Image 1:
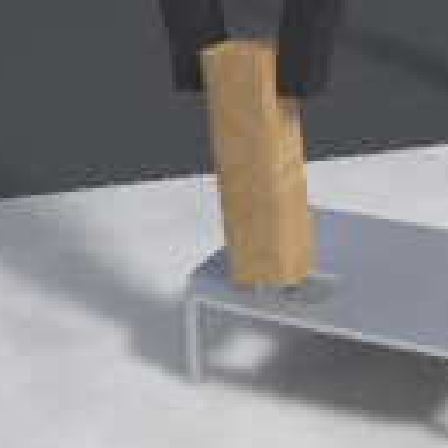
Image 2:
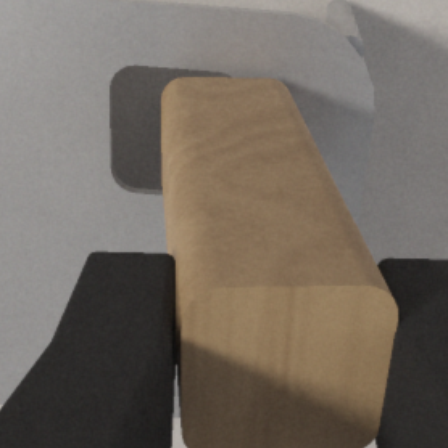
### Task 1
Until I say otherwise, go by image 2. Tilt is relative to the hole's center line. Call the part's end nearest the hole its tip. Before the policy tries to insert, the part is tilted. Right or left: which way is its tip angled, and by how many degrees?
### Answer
Left, 8 degrees

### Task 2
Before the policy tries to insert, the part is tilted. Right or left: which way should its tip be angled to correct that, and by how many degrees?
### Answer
Right, 8 degrees

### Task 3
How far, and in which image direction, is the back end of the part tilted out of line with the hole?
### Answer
8° to the right

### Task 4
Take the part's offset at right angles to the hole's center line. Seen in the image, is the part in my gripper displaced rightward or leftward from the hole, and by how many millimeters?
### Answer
Rightward, 8.6 mm

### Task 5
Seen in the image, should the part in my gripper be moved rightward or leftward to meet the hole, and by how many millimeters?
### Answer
Leftward, 8.6 mm
